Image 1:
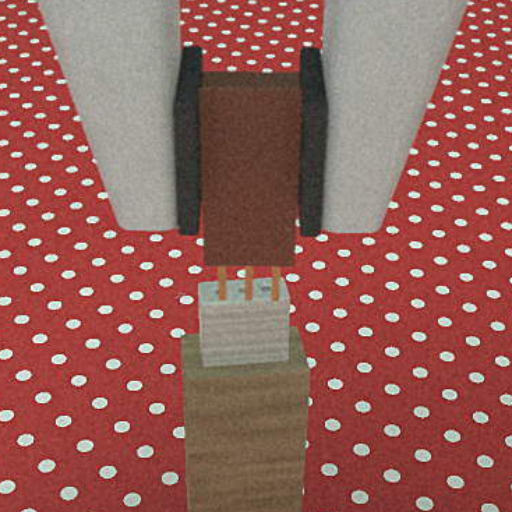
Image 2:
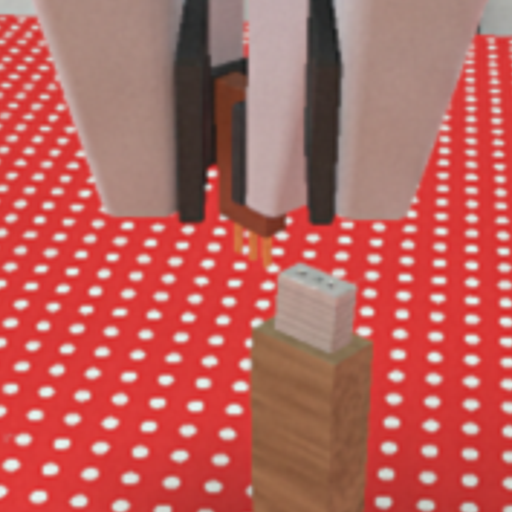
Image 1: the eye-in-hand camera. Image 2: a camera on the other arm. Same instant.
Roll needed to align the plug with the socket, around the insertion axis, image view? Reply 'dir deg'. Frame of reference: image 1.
ccw 7.7

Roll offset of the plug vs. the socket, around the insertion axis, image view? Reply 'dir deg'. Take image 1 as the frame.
cw 7.7

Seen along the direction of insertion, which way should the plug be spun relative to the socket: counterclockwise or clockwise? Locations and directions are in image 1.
It should be spun counterclockwise.

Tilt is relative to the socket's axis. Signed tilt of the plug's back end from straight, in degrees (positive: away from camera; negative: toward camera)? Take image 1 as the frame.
-6.2°

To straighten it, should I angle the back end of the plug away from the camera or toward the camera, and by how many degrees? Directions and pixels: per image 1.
Away from the camera, 6.2 degrees

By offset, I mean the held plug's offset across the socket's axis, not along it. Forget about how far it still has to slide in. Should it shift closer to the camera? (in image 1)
No

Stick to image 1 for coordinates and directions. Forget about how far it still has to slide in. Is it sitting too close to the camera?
Yes

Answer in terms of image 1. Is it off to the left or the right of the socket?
right
